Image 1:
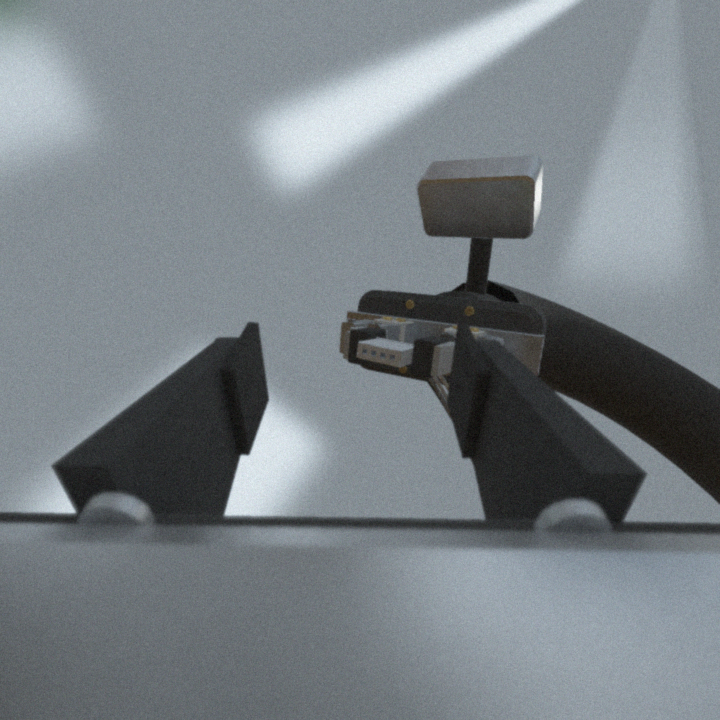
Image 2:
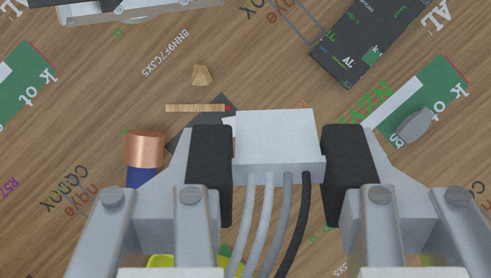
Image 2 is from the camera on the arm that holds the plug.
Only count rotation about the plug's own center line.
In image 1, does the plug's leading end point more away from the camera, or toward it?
Toward
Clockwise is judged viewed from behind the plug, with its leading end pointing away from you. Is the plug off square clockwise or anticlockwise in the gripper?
Anticlockwise
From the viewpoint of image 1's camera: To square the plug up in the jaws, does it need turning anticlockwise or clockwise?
Anticlockwise
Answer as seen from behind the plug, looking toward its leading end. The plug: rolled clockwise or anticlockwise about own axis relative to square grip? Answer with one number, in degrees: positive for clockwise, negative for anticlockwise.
-2
